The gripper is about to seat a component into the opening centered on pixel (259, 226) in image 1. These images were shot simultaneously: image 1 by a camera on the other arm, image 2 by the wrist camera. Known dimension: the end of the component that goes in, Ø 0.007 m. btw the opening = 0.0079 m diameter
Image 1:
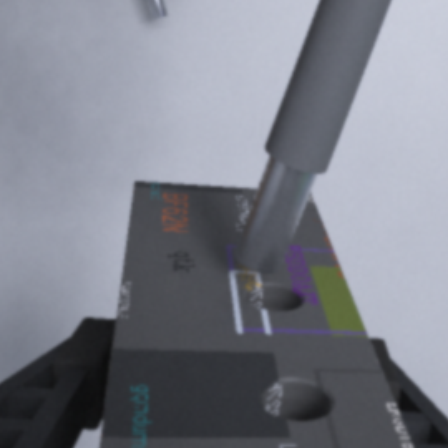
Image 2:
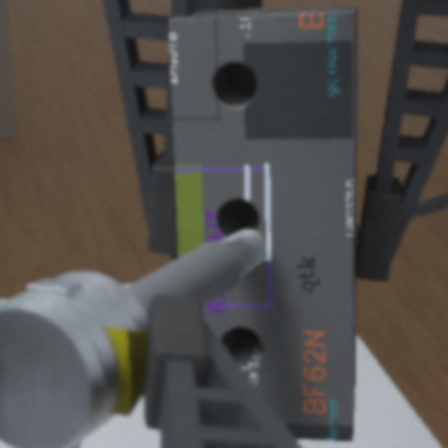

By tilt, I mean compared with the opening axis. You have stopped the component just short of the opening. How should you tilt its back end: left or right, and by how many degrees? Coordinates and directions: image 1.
Left, 14°

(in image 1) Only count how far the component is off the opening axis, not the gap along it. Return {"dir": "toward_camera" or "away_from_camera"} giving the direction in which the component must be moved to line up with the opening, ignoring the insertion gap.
{"dir": "away_from_camera"}

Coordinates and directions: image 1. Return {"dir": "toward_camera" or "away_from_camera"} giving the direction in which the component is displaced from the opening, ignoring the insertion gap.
{"dir": "toward_camera"}
